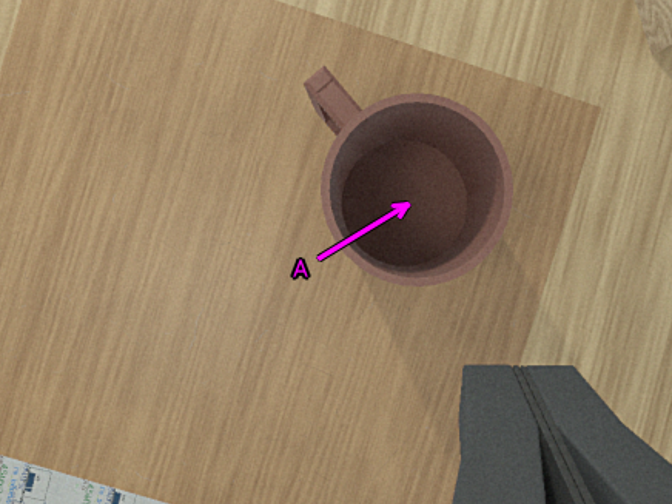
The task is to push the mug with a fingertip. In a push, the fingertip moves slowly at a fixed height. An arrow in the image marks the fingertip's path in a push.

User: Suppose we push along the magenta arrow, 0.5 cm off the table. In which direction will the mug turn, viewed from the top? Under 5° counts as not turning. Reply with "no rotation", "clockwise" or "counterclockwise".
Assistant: counterclockwise
